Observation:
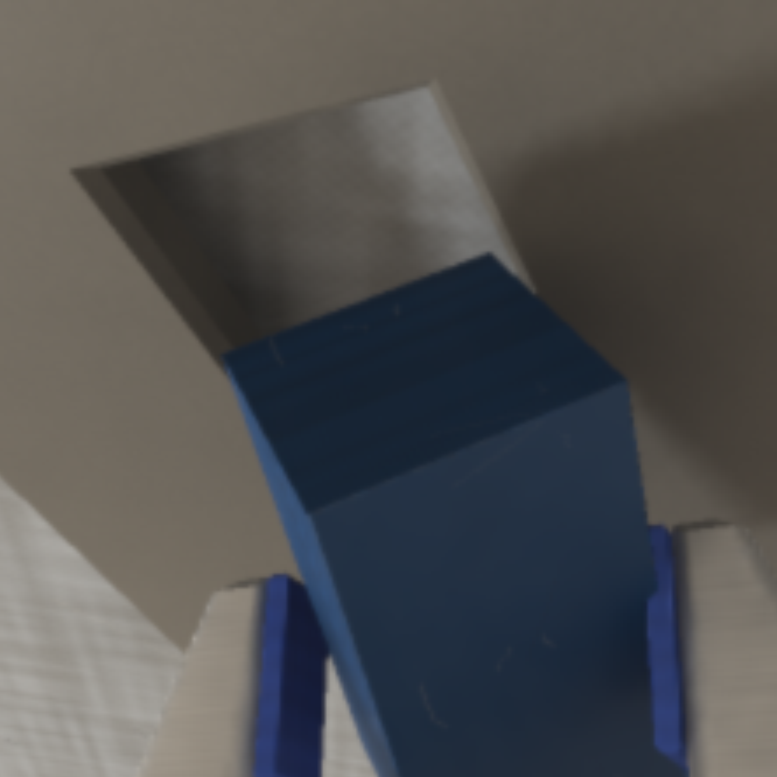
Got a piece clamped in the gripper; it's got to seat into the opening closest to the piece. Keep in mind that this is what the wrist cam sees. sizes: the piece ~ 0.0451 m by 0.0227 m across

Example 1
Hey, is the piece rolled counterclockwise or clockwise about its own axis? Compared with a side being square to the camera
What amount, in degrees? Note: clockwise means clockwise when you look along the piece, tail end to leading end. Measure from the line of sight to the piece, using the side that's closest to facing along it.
Clockwise, 14 degrees
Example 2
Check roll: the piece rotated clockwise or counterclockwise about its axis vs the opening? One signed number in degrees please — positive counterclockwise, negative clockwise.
-12
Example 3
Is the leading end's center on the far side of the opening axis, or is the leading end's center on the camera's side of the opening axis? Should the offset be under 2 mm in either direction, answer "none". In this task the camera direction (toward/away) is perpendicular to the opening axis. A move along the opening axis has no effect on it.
Far side
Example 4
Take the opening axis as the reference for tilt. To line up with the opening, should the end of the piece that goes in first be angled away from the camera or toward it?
toward
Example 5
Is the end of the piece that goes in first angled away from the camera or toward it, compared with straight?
away
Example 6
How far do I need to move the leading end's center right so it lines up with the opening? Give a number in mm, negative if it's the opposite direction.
-6
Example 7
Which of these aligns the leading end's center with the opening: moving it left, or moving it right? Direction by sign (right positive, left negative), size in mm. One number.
-6
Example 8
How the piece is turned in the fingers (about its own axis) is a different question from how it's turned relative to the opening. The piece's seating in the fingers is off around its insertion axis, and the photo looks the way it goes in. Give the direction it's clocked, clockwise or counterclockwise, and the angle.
clockwise, 9°
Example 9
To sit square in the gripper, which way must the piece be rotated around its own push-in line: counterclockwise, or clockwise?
It must be rotated counterclockwise, by 9 degrees.
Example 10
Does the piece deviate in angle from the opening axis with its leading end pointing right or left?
Left
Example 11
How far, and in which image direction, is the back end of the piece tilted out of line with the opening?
26° to the right
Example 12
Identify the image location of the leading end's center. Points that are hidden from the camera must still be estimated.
(419, 517)
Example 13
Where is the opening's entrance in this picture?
(387, 361)
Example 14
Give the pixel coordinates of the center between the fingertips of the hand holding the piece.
(474, 564)
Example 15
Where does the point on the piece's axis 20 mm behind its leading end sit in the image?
(513, 660)
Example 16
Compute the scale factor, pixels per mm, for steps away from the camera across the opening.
7.2
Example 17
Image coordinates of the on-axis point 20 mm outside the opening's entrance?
(344, 549)
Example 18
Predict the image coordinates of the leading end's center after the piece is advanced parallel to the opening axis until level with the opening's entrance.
(437, 418)
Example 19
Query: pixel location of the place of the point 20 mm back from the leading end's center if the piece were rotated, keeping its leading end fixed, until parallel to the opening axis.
(379, 728)
